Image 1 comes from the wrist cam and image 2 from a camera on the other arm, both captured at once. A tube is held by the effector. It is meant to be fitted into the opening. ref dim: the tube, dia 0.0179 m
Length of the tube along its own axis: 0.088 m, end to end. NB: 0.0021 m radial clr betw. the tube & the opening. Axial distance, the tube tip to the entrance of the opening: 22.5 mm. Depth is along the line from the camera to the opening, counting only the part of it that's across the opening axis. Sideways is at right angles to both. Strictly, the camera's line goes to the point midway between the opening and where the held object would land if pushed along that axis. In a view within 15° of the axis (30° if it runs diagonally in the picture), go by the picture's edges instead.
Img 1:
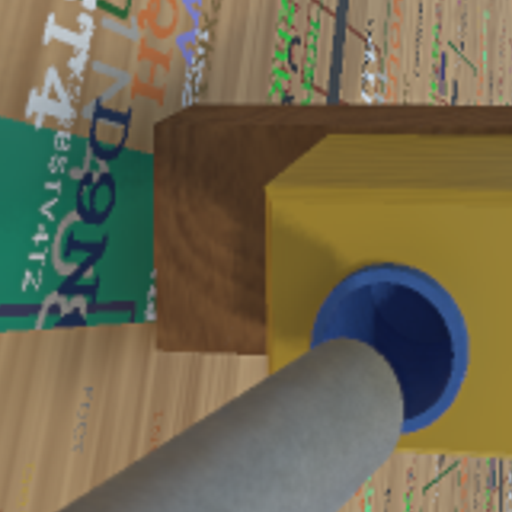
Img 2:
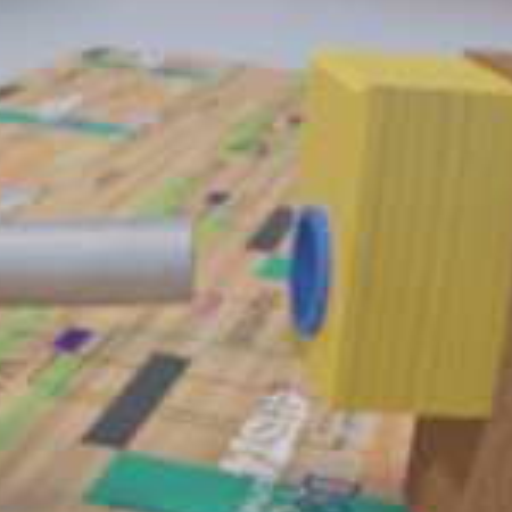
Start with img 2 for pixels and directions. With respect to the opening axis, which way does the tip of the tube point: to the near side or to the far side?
near side

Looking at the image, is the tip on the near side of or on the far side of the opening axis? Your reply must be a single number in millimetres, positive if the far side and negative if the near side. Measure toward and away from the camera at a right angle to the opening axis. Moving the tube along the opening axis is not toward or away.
+2.8

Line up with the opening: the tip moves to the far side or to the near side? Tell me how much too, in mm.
2.8 mm to the near side

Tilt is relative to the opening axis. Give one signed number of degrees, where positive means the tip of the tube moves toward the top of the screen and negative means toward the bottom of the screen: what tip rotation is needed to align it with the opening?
-4

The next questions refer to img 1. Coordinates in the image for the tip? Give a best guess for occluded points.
(344, 407)

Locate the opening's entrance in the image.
(387, 351)

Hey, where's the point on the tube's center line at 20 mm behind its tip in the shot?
(274, 464)

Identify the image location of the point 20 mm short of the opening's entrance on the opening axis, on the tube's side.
(349, 419)

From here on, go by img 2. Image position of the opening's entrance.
(303, 270)

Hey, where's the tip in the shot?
(192, 260)

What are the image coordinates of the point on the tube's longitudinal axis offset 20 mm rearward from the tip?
(94, 262)

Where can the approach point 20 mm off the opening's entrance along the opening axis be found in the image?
(206, 266)

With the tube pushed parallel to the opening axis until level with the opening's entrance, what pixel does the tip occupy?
(300, 265)

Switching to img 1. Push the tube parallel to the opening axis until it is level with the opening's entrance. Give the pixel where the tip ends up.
(387, 333)
